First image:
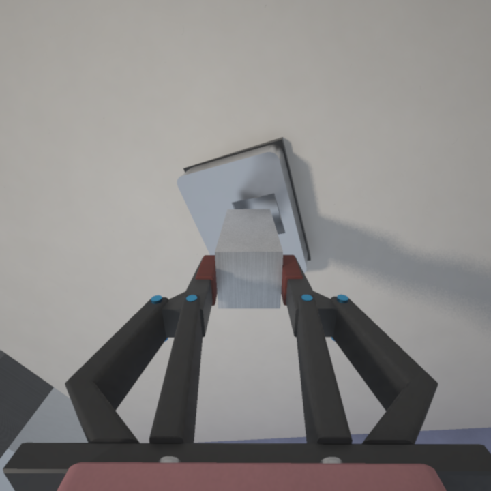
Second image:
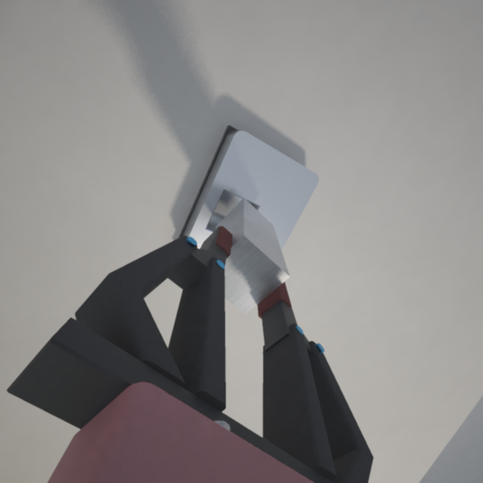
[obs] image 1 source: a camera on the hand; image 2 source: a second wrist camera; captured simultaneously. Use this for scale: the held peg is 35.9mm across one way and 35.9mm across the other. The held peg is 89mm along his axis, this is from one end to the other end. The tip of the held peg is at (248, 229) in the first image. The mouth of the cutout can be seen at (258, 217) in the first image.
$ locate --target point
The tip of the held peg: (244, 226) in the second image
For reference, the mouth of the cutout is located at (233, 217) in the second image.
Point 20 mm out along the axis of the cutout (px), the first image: (254, 228)
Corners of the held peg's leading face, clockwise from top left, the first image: (227, 209), (269, 208), (268, 248), (228, 248)
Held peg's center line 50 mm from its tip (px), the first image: (248, 252)
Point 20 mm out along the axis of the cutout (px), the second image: (239, 223)
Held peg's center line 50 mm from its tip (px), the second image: (244, 249)
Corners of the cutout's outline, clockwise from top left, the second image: (224, 190), (259, 206), (242, 242), (206, 228)
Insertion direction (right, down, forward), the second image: [-0.30, -0.37, 0.88]
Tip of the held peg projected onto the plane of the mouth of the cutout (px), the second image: (238, 219)
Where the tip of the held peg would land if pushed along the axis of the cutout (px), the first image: (253, 218)

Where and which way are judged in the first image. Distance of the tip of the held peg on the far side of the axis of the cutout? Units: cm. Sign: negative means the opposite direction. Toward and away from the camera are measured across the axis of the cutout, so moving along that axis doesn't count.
+0.3

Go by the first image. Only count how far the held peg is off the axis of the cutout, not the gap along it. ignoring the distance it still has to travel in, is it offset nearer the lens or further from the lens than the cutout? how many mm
further from the lens, 3 mm

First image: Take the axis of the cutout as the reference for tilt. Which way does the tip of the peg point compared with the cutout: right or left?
Left

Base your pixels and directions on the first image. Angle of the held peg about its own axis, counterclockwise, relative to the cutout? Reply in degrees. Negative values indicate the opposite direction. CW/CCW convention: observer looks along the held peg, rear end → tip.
-16

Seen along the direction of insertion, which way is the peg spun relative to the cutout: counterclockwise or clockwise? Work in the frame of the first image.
It's spun clockwise.

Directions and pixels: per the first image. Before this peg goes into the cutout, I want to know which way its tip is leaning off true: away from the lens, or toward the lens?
Away from the lens

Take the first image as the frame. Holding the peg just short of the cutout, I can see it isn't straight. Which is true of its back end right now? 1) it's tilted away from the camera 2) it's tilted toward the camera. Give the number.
2

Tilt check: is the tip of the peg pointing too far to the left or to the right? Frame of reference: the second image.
right

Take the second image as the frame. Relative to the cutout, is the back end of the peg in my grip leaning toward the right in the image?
No
